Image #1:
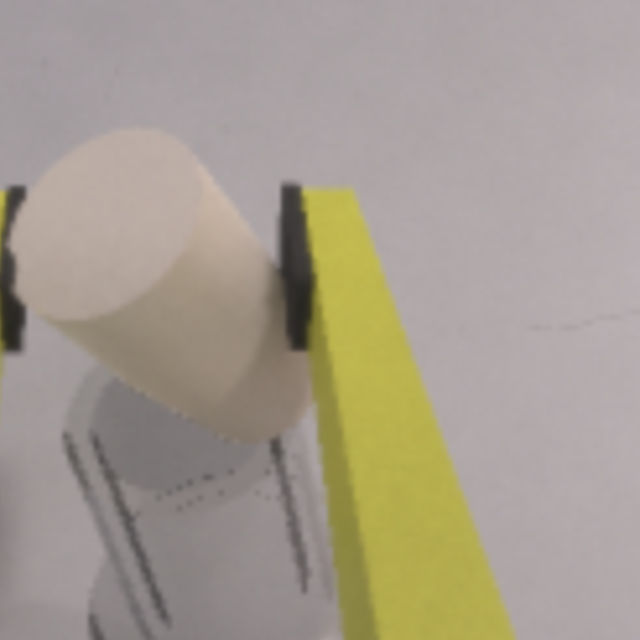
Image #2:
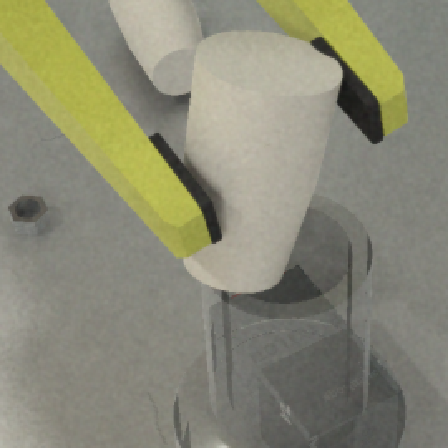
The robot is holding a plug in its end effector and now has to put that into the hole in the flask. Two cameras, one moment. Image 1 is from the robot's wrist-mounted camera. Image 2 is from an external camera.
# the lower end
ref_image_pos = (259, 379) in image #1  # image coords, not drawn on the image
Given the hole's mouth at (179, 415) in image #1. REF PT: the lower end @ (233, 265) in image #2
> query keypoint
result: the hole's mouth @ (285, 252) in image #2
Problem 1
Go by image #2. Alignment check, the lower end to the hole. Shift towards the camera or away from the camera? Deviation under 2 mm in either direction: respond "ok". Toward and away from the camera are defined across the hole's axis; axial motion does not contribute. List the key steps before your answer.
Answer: Image #2: lower end at (233, 265), hole at (285, 252)
Image #1: lower end at (259, 379), hole at (179, 415)
Let g be the gap along the axis, d the offset away from image #2's camera, and s the offset to the right in image #2
s ≈ -8.9 mm
In image #2 it looks -1.9 mm out along the axis: 0.67 g + 0.74 d + 0.02 s = -1.9
In image #1 it looks 1.3 mm out along the axis: 0.63 g - 0.58 d + 0.51 s = 1.3
Solving: g = 3.9 mm, d = -5.8 mm
=> Away

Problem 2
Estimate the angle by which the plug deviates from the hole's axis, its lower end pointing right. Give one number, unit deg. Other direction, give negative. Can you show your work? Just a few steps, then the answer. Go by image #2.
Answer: Lower end at (233, 265)
30 mm back along its center line: (261, 105)
If it were straight, that would be at (225, 135)
The difference has a component of 36.9 px right
At about 6.41 px/mm, that's 36.9 / 6.41 = 5.8 mm
Its top leans asin(5.8 / 30) = 11° that way, so its lower end points left
=> -11

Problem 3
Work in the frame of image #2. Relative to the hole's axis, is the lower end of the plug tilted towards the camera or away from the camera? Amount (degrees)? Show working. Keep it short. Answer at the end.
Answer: Lower end at (233, 265)
30 mm back along its center line: (261, 105)
If it were straight, that would be at (225, 135)
The difference has a component of 36.7 px away from the camera
At about 4.4 px/mm, that's 36.7 / 4.4 = 8.3 mm
Its top leans asin(8.3 / 30) = 16° that way, so its lower end points towards the camera
=> Towards, 16 degrees
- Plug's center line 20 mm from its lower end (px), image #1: (182, 301)
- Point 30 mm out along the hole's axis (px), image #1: (128, 248)
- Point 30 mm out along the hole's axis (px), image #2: (282, 125)
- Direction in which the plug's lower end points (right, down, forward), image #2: [-0.16, 0.86, 0.48]
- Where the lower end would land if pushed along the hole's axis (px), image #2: (234, 280)
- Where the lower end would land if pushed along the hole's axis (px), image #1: (264, 399)
